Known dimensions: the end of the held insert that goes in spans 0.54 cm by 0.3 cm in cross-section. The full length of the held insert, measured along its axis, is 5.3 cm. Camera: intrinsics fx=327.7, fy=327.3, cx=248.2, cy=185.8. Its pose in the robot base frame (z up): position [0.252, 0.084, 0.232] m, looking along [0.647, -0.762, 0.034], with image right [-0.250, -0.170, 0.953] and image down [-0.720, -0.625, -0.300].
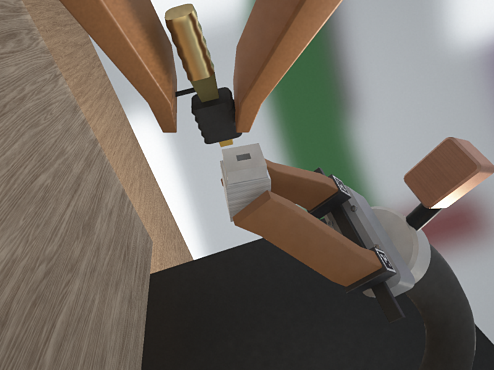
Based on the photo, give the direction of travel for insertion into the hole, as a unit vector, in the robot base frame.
[0.00, -0.99, -0.13]
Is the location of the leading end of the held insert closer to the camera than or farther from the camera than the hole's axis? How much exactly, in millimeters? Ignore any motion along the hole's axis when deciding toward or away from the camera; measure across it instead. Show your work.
Tip at (226, 143), hole at (243, 157)
Gap along the axis ≈ 9.4 mm
Pushed straight in, it lands at (228, 159)
Its miss has a component of 1.4 px closer to the camera
Scale that way ≈ 1.59 px/mm
Offset = 1.4 / 1.59 = 0.9 mm
=> closer, 0.9 mm
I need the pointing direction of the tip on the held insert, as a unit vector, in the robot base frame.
[0.00, -1.00, 0.04]
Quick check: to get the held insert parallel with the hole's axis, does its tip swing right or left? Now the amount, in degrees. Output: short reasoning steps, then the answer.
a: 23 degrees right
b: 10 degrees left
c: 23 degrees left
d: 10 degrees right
Tip at (226, 143)
50 mm back along its center line: (182, 22)
If it were straight, that would be at (211, 16)
The difference has a component of 29.0 px left
At about 3.38 px/mm, that's 29.0 / 3.38 = 8.6 mm
Its rear end leans asin(8.6 / 50) = 10° that way, so its tip points right
=> b
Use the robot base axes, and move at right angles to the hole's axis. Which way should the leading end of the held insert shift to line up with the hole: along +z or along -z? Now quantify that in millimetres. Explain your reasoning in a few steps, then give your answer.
Move right ≈ 6.5 mm, along [-0.16, -0.13, 0.98]
Move farther from the camera ≈ 0.9 mm, along [0.99, -0.02, 0.16]
z: 6.5 × 0.98 + 0.9 × 0.16 = 6.5 mm
=> +z, 6.5 mm
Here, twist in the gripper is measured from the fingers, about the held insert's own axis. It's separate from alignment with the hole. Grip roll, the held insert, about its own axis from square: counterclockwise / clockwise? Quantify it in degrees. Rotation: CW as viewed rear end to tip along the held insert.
Can't tell exactly from this view: somewhere between 11 degrees clockwise and 17 degrees counterclockwise. A closer look or another angle would help.
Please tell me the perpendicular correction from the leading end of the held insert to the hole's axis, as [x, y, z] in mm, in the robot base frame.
[-0.2, -0.9, 6.5]
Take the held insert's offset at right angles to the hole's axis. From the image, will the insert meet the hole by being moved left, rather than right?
No
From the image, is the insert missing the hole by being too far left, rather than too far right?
Yes
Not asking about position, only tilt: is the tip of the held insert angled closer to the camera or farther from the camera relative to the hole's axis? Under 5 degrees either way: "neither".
neither
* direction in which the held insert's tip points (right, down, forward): [0.21, 0.62, 0.76]
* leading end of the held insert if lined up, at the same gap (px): (242, 140)
